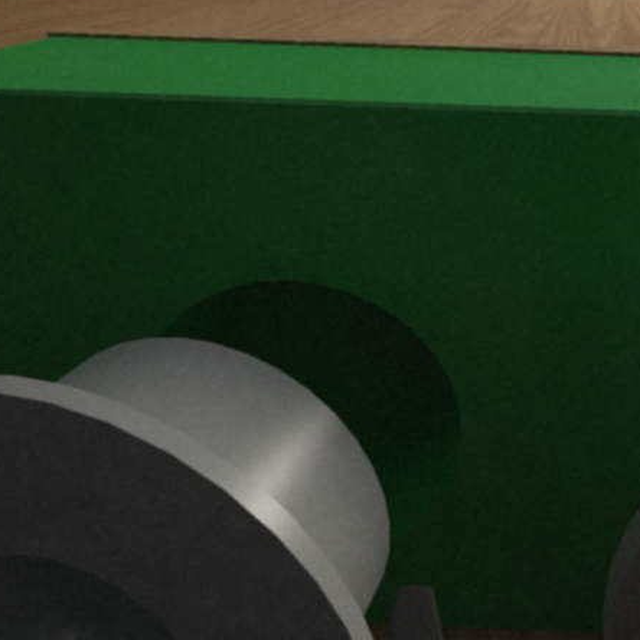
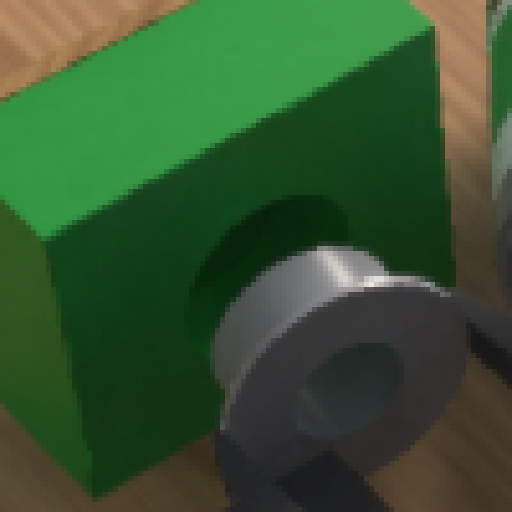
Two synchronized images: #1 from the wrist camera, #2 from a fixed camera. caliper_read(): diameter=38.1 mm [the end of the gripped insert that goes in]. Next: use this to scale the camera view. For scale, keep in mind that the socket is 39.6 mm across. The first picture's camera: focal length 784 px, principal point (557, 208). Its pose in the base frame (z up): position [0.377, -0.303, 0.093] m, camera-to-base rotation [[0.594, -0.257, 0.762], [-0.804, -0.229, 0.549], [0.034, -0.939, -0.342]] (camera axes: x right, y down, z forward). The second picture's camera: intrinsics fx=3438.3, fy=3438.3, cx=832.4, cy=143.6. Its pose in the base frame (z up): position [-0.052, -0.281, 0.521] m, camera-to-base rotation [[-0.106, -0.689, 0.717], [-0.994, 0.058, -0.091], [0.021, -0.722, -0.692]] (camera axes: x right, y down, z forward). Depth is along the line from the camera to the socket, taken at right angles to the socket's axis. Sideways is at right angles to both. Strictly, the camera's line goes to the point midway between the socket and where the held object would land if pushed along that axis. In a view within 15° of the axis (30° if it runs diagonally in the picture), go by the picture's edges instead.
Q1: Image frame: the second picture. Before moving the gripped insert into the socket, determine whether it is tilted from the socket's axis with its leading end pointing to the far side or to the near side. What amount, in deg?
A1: far side, 4.2°
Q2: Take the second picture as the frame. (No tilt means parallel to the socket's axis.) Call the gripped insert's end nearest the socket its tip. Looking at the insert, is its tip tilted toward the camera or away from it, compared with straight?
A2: away
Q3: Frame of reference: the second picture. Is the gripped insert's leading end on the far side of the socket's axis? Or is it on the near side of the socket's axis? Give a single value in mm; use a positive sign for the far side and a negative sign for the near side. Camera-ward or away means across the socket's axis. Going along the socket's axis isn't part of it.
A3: -3.7
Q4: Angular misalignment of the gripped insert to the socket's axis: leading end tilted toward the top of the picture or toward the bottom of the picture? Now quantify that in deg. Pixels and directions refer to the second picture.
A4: up, 7.9°
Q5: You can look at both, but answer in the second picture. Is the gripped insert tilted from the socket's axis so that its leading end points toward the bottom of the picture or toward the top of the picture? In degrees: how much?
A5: up, 7.9°
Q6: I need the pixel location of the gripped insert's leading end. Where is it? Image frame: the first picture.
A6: (211, 503)
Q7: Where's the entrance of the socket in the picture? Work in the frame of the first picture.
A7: (301, 426)
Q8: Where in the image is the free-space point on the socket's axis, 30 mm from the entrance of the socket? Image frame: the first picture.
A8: (192, 633)
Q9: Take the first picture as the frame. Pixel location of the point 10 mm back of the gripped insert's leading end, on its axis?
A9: (148, 577)
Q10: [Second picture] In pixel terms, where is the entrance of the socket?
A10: (269, 278)
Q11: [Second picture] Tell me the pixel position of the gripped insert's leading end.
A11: (302, 326)
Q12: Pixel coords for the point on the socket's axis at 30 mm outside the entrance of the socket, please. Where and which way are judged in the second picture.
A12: (361, 363)
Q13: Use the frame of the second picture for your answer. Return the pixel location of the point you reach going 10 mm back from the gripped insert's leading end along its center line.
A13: (326, 358)
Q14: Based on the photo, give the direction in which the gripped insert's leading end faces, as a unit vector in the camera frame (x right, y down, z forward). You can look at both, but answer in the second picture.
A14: [-0.55, -0.58, 0.60]
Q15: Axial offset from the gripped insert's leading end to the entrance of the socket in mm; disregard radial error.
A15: 16.4 mm
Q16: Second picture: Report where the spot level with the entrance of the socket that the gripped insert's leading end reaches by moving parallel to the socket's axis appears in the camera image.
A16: (252, 280)
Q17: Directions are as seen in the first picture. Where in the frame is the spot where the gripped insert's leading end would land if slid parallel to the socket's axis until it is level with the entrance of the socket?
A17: (268, 409)
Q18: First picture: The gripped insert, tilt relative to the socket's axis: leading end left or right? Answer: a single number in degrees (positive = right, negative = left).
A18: 7.9
